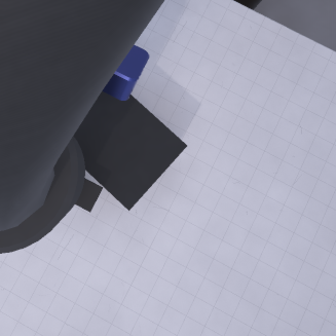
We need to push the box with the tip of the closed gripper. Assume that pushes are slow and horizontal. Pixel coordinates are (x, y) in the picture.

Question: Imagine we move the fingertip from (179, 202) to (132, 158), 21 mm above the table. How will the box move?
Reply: It slides along with almost no turn.
